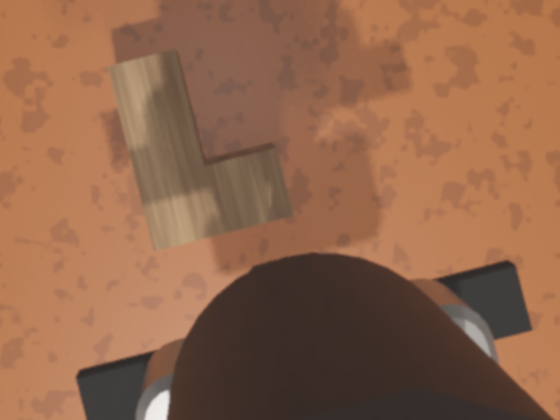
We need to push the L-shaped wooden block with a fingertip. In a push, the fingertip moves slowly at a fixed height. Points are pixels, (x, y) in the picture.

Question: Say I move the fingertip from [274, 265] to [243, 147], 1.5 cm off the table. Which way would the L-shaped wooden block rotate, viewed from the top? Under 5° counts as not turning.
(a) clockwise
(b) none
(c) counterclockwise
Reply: c
